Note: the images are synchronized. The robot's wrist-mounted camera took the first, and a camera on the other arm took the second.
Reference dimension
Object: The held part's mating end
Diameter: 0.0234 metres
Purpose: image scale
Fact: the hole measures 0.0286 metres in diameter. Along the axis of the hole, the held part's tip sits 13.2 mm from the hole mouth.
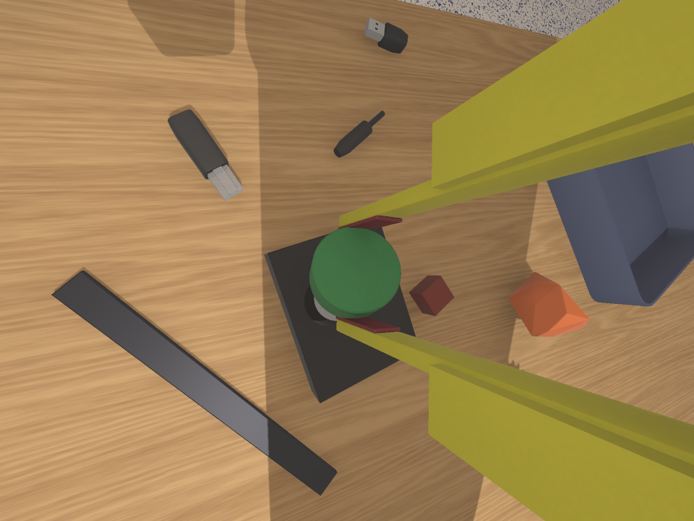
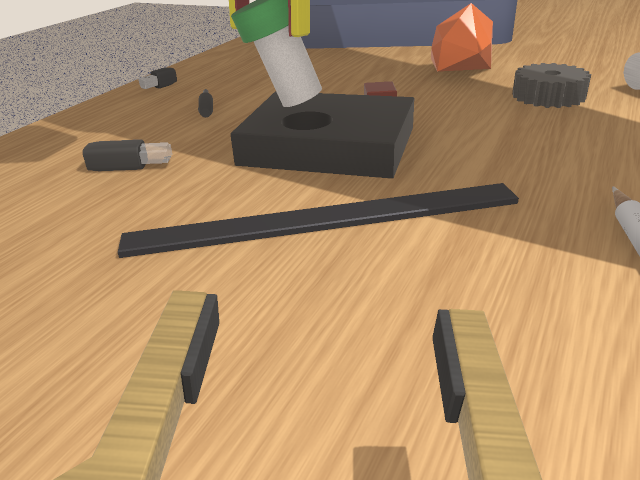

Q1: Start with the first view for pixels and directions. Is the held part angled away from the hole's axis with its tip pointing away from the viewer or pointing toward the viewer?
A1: away
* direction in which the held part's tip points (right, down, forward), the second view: [0.39, 0.80, 0.46]
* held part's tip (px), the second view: [302, 96]
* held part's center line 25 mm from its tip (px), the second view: [283, 53]
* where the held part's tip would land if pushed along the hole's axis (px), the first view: [328, 296]
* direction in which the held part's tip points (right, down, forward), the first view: [-0.19, 0.34, 0.92]
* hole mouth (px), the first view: [328, 300]
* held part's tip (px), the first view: [336, 298]

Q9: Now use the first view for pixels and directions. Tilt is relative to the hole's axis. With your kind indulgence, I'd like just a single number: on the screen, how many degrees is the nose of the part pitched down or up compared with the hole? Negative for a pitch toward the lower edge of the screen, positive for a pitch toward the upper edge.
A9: -14°

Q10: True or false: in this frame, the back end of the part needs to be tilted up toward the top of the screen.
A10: False
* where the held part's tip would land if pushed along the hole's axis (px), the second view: [303, 119]
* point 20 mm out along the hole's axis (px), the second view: [304, 84]
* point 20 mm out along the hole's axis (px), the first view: [340, 303]
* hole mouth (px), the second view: [306, 120]
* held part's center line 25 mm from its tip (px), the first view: [344, 286]
